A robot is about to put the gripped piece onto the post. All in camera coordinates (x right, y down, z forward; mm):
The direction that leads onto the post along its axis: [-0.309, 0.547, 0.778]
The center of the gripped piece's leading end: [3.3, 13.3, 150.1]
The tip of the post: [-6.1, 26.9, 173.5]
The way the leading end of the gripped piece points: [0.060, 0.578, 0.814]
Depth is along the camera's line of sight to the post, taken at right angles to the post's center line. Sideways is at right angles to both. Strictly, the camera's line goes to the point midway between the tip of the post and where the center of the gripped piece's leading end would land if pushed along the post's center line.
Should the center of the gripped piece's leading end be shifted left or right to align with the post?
left

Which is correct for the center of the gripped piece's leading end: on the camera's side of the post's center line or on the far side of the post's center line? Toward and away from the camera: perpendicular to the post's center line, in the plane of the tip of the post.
camera's side

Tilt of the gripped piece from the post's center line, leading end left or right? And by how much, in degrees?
18.7° right
